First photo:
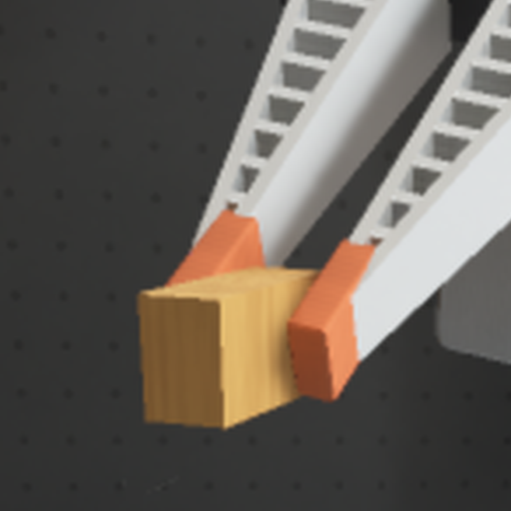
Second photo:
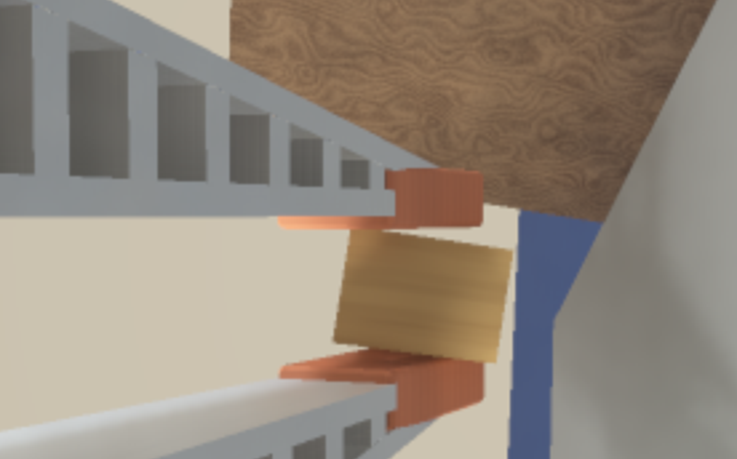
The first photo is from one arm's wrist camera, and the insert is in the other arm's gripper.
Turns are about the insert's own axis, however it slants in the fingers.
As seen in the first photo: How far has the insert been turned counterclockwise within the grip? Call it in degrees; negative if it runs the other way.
9.0
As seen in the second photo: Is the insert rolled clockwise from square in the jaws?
Yes
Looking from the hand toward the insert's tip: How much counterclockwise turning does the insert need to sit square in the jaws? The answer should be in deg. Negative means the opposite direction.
9.0
